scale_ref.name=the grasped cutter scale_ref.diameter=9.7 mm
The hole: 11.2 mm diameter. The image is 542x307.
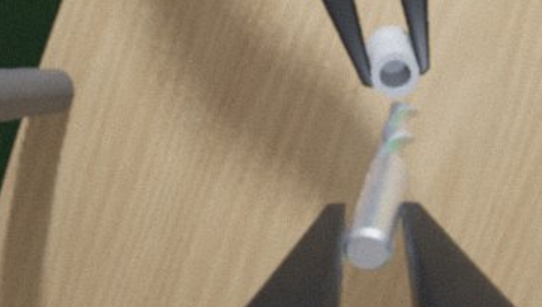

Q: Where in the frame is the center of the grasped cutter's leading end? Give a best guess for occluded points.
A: (405,109)
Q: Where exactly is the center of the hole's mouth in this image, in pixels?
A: (395,75)
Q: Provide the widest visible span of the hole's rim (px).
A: 32 px
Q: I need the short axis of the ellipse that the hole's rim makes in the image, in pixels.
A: 30 px
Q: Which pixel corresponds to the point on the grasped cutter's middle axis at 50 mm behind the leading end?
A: (388,172)
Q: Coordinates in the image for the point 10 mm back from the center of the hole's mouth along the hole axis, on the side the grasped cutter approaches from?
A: (396,83)
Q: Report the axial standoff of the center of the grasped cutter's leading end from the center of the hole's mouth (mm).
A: 22 mm
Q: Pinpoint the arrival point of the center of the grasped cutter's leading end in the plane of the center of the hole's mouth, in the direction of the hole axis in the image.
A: (400,88)
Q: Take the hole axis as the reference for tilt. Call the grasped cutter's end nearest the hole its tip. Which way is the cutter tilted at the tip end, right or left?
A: Right
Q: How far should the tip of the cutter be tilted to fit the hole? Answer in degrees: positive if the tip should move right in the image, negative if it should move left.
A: -8°
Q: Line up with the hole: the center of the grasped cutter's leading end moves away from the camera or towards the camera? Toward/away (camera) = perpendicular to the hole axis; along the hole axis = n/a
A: Towards
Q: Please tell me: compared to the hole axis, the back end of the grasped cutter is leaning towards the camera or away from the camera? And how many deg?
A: Towards, 2°
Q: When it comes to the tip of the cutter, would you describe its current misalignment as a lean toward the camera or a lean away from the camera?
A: Away
